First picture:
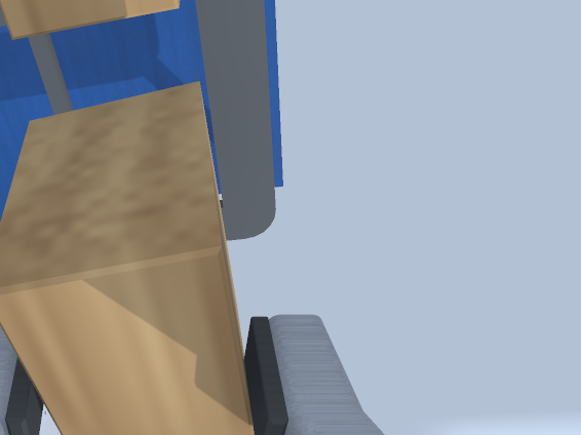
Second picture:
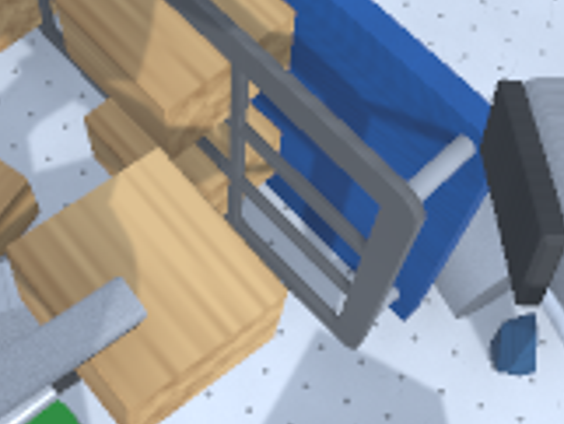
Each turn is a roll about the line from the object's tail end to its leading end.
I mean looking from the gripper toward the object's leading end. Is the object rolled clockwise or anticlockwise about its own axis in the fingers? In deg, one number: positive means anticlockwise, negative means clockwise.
13.2
